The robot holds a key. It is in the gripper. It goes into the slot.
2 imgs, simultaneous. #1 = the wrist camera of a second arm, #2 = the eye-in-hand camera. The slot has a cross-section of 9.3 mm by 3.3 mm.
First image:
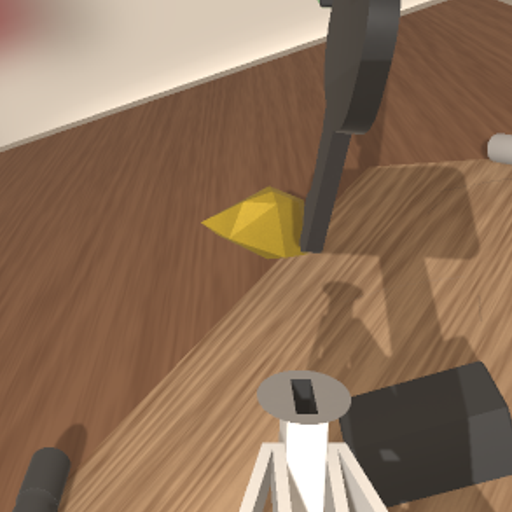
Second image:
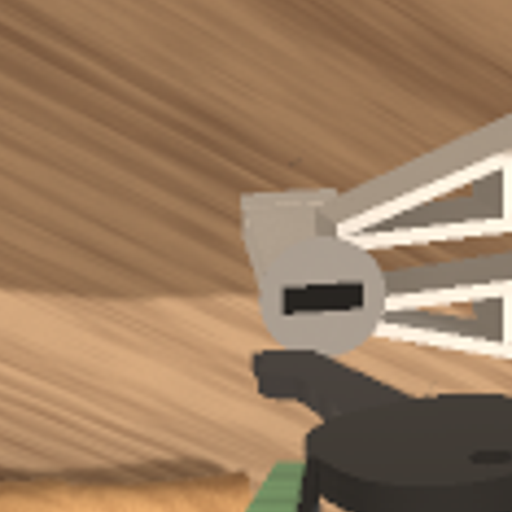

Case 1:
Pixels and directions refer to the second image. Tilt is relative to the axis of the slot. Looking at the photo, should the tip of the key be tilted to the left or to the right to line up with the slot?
To the right.

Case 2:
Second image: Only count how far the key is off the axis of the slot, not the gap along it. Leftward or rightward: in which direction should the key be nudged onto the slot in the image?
Rightward

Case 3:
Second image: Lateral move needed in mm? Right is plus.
8.4 mm

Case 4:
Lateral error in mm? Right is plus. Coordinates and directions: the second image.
-8.4 mm

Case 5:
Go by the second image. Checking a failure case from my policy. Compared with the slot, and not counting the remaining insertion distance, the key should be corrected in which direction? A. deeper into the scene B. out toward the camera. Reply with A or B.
A

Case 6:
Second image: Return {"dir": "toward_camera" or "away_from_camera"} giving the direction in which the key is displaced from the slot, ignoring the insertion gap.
{"dir": "toward_camera"}
